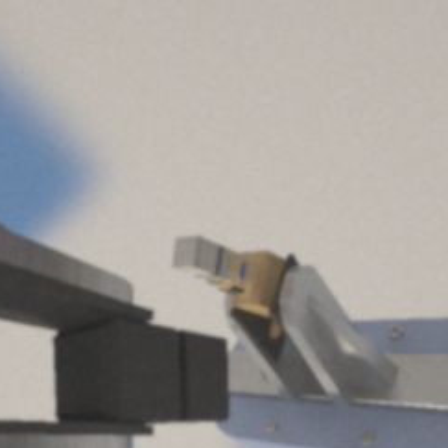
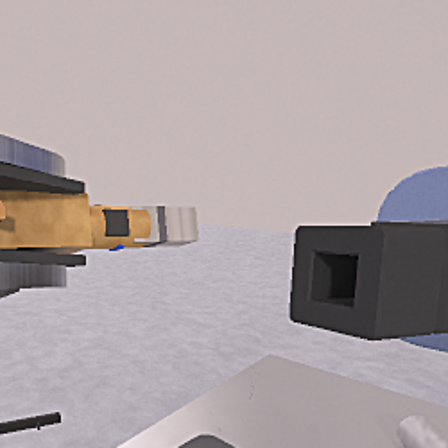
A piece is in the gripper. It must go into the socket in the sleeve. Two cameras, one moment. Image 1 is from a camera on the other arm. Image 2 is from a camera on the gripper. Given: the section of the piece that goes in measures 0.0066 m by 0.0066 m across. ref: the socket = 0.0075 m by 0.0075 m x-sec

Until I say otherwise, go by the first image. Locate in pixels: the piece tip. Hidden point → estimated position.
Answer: (184, 251)

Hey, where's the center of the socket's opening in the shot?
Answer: (197, 382)

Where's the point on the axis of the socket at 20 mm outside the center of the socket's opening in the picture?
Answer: (252, 386)

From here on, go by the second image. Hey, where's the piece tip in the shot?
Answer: (188, 227)

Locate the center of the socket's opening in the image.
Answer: (331, 279)

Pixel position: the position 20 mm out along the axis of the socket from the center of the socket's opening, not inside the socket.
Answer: (222, 282)

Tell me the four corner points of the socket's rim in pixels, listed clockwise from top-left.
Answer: (312, 252), (356, 255), (351, 307), (308, 300)

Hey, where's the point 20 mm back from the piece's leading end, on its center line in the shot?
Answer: (97, 227)

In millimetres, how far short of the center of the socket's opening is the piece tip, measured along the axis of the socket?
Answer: 5.8 mm

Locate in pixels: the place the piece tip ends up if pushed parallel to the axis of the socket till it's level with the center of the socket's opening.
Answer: (212, 227)

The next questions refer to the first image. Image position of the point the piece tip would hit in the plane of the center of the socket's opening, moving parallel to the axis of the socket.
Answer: (165, 244)

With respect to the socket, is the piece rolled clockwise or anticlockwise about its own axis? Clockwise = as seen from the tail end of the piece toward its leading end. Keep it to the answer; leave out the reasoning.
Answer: anticlockwise

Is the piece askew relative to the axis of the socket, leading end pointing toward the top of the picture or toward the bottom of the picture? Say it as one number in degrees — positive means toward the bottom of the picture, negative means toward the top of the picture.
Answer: -1

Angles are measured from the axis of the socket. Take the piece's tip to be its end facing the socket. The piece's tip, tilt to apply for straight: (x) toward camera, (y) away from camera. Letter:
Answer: x

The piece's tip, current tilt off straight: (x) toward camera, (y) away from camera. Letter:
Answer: y

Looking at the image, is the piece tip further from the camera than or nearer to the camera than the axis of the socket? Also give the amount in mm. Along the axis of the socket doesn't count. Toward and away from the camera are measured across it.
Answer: 16.8 mm further

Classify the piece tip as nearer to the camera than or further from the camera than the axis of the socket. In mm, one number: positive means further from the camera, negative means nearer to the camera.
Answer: 16.8

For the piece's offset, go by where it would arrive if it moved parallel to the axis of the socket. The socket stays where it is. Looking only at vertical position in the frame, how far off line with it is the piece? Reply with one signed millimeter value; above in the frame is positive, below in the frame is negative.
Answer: +24.8 mm
